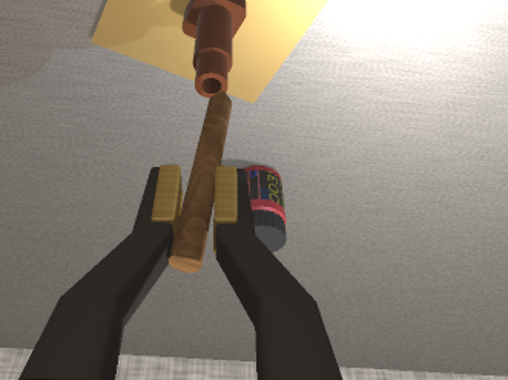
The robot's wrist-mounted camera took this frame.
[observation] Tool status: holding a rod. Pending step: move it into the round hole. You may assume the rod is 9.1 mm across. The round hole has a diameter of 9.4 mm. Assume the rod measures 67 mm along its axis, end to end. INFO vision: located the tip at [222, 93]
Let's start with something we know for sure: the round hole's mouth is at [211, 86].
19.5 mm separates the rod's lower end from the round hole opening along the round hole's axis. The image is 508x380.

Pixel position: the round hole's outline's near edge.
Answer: [211, 78]
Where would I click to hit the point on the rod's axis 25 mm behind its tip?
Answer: [211, 142]
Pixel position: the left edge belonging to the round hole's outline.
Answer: [200, 85]
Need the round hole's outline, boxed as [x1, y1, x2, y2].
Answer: [200, 78, 221, 93]
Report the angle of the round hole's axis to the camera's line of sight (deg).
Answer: 41.3
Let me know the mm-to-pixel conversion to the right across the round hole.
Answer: 2.2
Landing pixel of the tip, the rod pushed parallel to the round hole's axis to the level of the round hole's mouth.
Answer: [223, 62]
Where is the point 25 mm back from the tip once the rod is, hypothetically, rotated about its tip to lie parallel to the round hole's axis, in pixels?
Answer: [221, 142]
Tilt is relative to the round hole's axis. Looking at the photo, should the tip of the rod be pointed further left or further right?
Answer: It should be pointed further left.
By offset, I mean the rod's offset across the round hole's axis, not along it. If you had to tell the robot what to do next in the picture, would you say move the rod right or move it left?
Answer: I'd say move it left.
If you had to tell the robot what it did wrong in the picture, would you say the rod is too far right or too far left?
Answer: I'd say it's too far right.
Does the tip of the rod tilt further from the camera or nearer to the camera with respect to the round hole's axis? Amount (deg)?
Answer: 0.8° nearer
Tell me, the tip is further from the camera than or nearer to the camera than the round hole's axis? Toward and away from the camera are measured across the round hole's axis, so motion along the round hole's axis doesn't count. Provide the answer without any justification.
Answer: nearer
